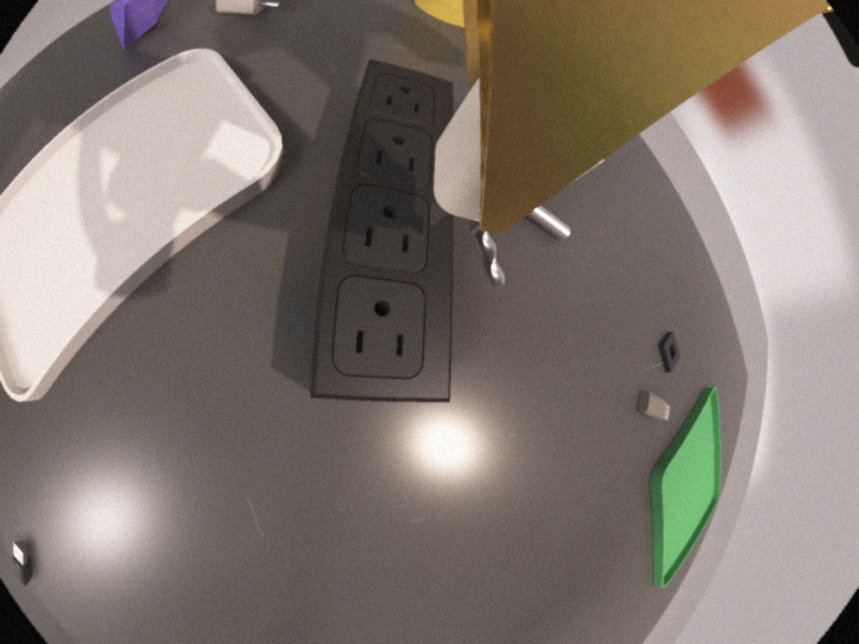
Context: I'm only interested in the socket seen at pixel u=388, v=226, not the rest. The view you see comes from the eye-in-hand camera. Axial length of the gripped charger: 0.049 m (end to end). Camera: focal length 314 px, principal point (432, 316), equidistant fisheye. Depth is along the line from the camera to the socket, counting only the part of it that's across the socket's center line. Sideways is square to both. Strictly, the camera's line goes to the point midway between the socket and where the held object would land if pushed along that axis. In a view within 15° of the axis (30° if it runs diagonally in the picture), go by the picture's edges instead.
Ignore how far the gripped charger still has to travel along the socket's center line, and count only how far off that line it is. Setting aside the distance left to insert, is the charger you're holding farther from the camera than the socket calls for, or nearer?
Farther

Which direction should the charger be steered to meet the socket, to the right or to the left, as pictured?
It should be steered to the left.

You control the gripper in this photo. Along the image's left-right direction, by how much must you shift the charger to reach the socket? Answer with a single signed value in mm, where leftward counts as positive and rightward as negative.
+12.3 mm

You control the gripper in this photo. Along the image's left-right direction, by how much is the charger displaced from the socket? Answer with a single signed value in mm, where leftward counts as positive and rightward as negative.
-12.3 mm
